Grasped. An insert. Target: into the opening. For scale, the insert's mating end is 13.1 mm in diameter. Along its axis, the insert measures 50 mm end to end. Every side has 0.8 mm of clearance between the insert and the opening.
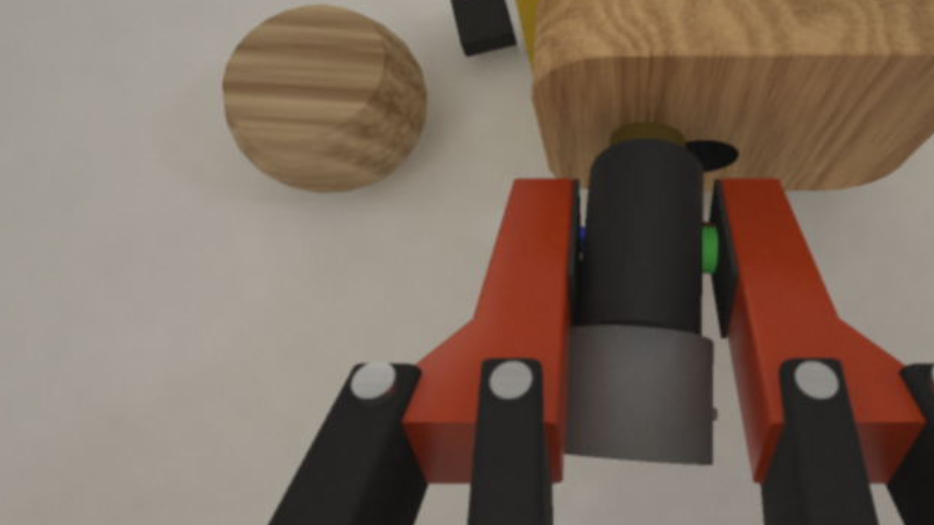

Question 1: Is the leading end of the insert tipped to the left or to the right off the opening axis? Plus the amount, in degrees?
4° right
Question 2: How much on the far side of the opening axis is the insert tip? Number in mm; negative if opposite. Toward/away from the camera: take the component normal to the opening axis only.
-10
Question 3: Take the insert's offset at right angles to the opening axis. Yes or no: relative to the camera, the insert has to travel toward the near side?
No
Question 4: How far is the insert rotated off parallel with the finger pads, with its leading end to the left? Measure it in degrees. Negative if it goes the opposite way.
-4
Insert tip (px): [647, 138]
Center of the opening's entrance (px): [699, 157]
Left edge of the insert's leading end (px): [612, 138]
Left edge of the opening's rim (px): [659, 159]
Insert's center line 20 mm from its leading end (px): [641, 251]
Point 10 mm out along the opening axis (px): [702, 208]
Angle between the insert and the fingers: 28°
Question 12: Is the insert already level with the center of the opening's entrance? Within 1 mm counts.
Yes
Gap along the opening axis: 1 mm
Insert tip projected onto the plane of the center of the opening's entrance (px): [647, 135]
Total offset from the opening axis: 14 mm
